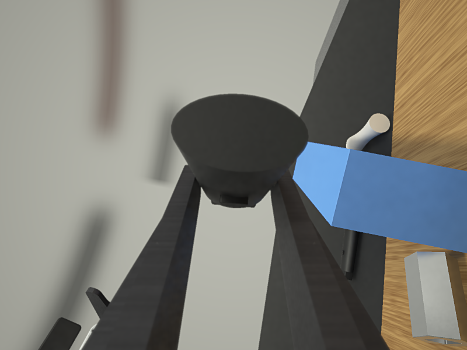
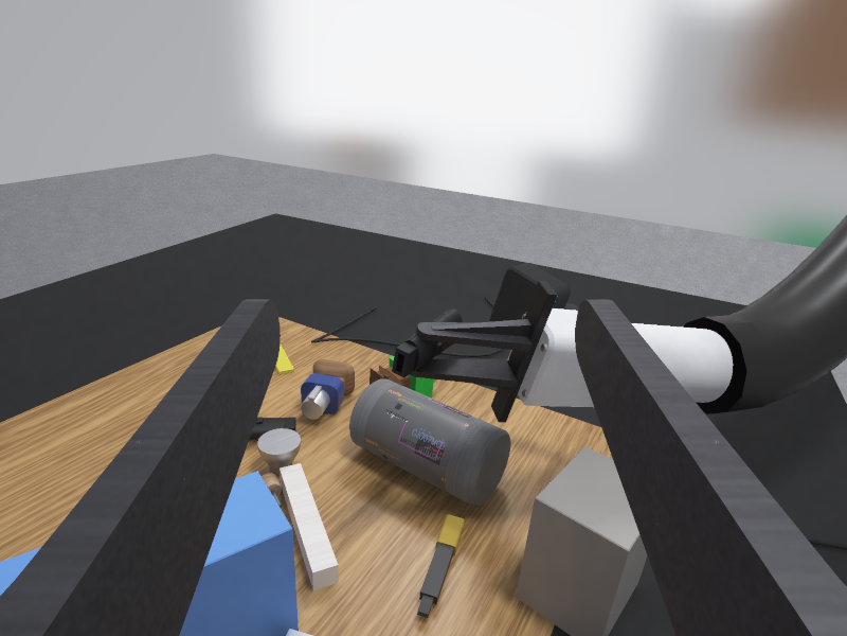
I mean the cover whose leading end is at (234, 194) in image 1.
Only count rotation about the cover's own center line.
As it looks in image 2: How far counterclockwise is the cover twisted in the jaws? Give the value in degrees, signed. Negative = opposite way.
+4
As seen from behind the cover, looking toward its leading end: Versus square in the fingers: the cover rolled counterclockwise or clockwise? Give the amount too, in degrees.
clockwise, 4°
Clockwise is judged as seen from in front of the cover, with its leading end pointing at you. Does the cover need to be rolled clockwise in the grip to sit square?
yes
